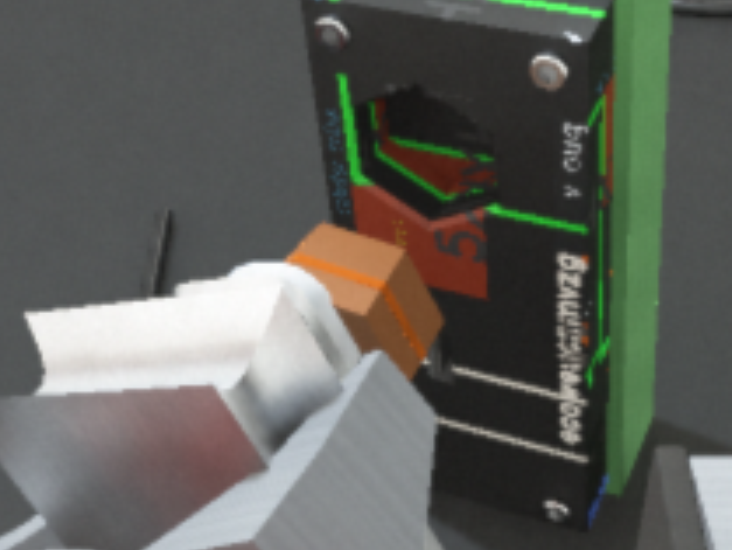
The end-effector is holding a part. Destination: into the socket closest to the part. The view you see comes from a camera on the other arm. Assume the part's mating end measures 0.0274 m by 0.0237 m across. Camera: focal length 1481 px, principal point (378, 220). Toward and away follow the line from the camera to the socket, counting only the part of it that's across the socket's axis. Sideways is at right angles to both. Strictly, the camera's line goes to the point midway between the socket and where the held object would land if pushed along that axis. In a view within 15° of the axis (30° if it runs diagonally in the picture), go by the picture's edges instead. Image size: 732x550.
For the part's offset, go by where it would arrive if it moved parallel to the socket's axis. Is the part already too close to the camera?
No
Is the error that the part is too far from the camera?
Yes
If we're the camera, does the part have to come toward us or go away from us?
toward us
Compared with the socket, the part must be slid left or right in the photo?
Left
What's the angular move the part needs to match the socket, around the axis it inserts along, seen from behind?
23 degrees clockwise
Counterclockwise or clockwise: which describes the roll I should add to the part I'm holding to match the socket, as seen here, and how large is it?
Clockwise, 23°.
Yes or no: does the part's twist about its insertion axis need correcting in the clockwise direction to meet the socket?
Yes
